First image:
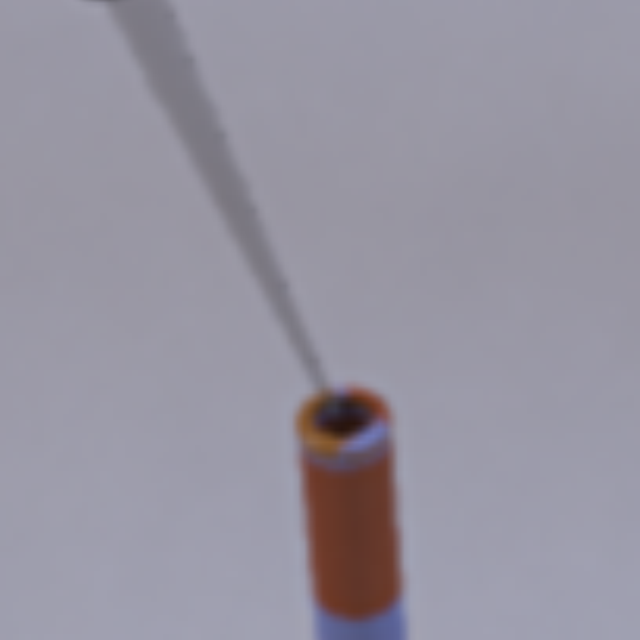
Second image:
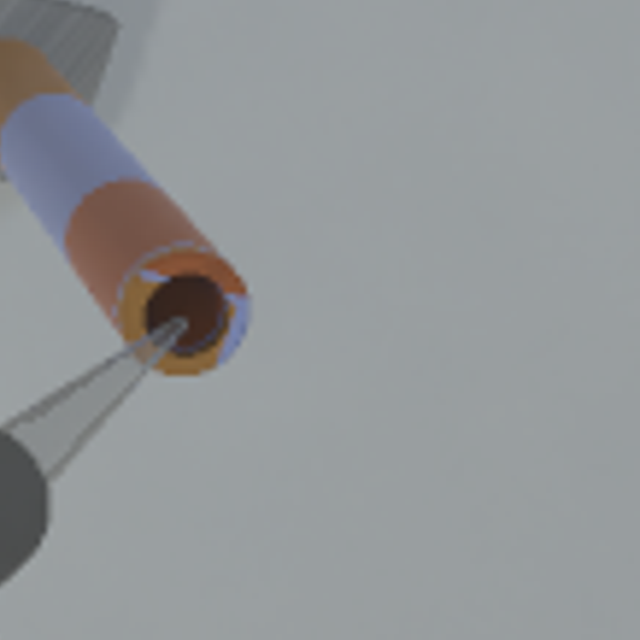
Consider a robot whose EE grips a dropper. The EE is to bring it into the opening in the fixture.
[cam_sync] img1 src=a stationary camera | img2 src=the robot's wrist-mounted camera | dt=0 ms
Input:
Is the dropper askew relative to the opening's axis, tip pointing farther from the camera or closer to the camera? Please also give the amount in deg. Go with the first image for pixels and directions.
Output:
closer, 18 degrees

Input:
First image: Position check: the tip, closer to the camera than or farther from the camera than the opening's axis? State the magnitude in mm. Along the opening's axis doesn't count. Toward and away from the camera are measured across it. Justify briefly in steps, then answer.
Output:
The first image: tip at (335, 414), opening at (343, 416)
The second image: tip at (179, 324), opening at (186, 315)
Let g be the gap along the axis, d the offset away from the first image's camera, and s the offset to the right in the first image
s ≈ -0.8 mm
In the first image it looks 0.3 mm out along the axis: 0.72 g + 0.69 d = 0.3
In the second image it looks 0.2 mm out along the axis: 0.33 g - 0.94 d + 0.03 s = 0.2
Solving: g = 0.5 mm, d = -0.1 mm
=> closer, 0.1 mm

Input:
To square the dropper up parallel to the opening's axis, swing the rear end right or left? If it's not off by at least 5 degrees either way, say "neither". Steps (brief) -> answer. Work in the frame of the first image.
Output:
Tip at (335, 414)
30 mm back along its center line: (209, 151)
If it were straight, that would be at (315, 181)
The difference has a component of 104.3 px left
At about 10.71 px/mm, that's 104.3 / 10.71 = 9.7 mm
Its rear end leans asin(9.7 / 30) = 19° that way, so its tip points right
=> right
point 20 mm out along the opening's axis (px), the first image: (330, 263)
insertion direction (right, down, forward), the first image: [0.01, 0.65, 0.76]
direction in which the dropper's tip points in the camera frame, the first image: [0.36, 0.78, 0.51]
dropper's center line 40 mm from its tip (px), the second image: (20, 460)
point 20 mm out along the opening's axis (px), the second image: (248, 392)
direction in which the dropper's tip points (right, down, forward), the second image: [0.40, -0.24, 0.88]
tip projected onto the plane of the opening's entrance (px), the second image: (178, 322)
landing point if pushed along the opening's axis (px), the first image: (335, 417)
